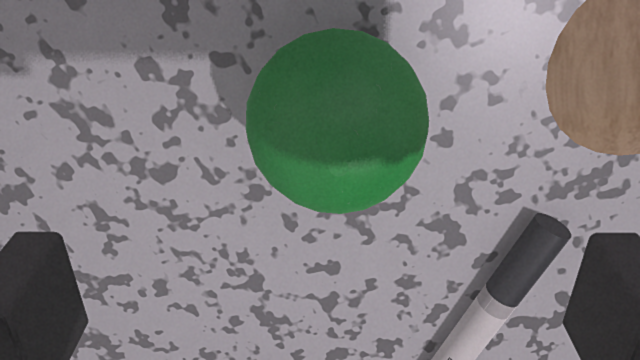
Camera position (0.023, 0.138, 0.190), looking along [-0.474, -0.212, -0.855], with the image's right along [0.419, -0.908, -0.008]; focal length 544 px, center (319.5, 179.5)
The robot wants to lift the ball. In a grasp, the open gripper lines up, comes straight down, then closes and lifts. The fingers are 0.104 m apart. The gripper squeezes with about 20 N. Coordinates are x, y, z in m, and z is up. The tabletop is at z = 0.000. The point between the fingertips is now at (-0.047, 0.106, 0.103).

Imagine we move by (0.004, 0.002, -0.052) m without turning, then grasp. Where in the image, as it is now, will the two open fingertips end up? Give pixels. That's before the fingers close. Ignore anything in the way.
(145, 145) and (507, 145)

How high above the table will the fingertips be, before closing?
0.051 m

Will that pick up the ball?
No.

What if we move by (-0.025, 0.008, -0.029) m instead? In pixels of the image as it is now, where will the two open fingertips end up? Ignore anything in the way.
(69, 261) and (448, 262)

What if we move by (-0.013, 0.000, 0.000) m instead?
(65, 319) and (536, 320)

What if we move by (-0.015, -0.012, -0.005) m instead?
(122, 324) and (563, 325)

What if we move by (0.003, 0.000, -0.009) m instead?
(97, 240) and (567, 240)

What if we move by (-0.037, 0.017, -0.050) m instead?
(60, 235) and (391, 236)

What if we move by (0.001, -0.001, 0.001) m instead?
(77, 282) and (581, 283)

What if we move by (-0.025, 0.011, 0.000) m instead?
(4, 338) and (462, 339)
